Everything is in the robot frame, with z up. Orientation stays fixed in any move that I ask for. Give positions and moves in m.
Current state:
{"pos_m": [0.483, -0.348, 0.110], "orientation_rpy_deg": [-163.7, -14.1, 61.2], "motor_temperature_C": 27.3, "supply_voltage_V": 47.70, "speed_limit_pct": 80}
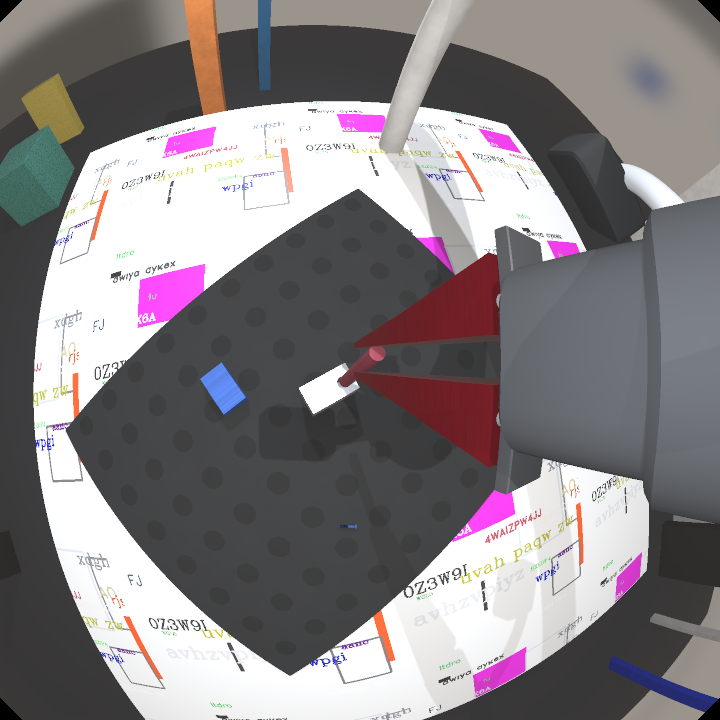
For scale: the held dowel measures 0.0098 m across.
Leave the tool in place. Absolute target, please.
[0.483, -0.348, 0.110]
